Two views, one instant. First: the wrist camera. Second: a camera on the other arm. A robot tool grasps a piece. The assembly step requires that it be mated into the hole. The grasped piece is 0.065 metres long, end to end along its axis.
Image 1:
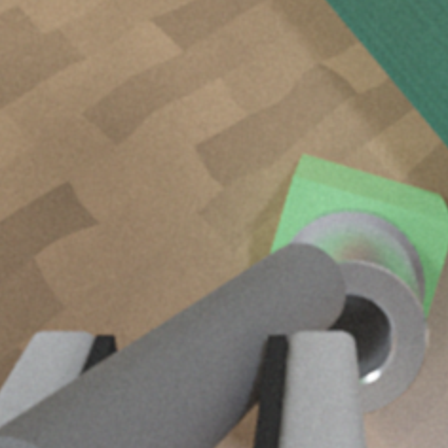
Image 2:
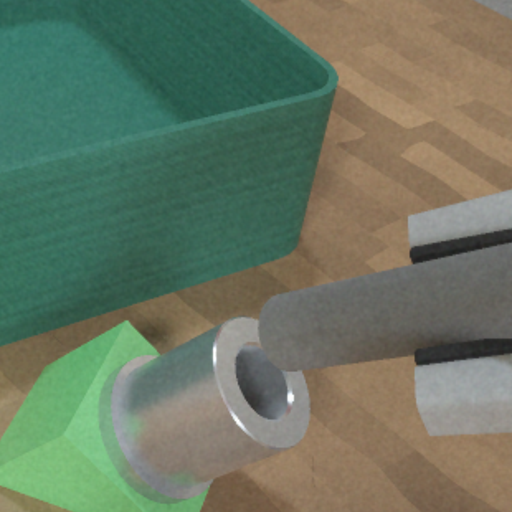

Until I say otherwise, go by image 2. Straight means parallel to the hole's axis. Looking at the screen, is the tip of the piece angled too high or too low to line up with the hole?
Too high
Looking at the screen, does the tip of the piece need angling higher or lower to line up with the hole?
Lower
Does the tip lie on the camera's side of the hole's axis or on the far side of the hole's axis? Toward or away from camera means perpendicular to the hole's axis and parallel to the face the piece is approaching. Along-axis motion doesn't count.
camera's side
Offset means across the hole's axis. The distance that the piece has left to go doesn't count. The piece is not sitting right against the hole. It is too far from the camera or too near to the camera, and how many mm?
Too near to the camera, by 16 mm.
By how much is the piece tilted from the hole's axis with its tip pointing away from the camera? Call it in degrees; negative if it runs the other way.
13
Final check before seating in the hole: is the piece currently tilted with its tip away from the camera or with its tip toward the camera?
It is tilted with its tip 13° away from the camera.
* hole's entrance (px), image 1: [349, 338]
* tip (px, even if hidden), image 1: [306, 284]
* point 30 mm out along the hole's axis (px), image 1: [348, 424]
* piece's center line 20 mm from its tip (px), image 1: [251, 330]
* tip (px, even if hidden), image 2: [280, 333]
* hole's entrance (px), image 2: [264, 381]
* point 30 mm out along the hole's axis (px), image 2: [388, 324]
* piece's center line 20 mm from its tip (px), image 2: [366, 318]
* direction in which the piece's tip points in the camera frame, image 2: [-0.57, 0.17, 0.80]
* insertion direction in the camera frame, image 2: [-0.66, 0.40, 0.64]
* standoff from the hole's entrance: 19 mm
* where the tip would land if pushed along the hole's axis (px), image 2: [204, 370]
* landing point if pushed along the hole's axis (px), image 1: [313, 249]
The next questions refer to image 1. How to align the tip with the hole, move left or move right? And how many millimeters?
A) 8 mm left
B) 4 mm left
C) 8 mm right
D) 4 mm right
C
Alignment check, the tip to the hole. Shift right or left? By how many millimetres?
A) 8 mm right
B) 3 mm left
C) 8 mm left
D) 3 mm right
A
